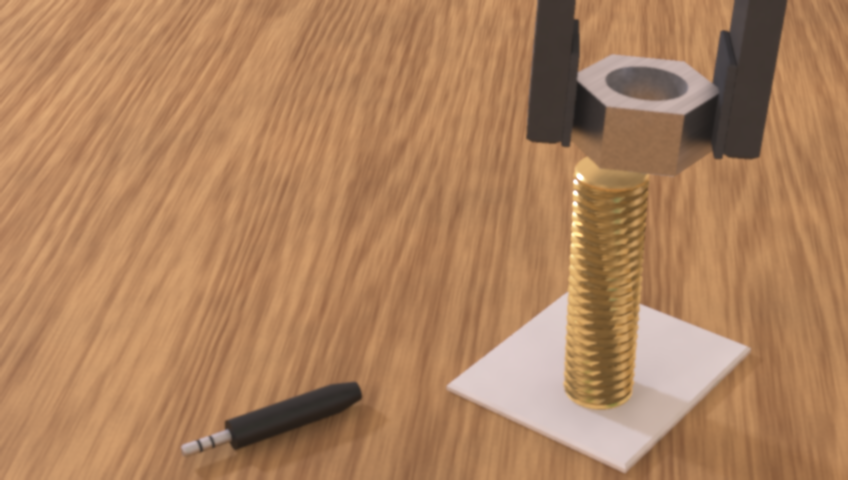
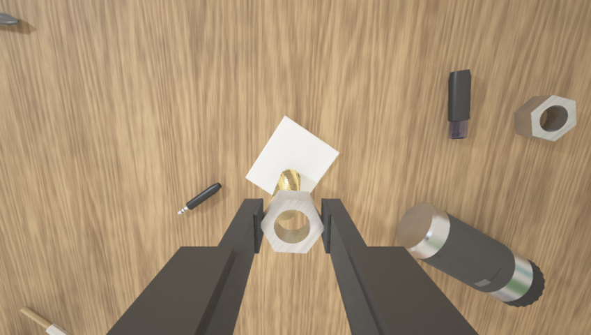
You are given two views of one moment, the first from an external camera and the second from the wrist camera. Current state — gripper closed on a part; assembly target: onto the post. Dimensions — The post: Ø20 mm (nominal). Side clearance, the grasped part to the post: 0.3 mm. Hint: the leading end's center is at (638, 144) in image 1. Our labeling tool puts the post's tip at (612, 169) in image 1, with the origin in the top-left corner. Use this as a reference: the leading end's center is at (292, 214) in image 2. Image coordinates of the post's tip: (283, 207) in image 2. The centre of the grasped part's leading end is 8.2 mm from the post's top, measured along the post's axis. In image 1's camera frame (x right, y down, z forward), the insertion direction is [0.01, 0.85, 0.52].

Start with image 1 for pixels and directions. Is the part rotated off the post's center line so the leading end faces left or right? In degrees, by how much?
3° left

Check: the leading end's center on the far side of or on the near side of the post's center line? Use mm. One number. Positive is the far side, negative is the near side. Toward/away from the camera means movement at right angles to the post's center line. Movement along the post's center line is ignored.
-1.1

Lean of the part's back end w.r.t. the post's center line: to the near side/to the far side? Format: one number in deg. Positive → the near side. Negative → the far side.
-1
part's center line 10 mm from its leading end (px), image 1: (643, 108)
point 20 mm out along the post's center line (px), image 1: (616, 99)
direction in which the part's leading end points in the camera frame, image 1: [-0.05, 0.86, 0.50]
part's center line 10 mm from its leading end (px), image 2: (292, 221)
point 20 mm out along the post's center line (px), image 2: (280, 220)
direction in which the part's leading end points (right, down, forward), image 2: [0.00, -0.22, 0.98]
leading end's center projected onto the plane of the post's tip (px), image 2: (292, 209)
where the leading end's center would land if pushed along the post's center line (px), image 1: (636, 172)

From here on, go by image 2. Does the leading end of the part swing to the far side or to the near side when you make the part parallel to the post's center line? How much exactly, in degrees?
2° to the near side

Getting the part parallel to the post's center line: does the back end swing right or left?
left

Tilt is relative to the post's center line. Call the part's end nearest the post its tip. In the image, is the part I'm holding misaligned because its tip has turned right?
No
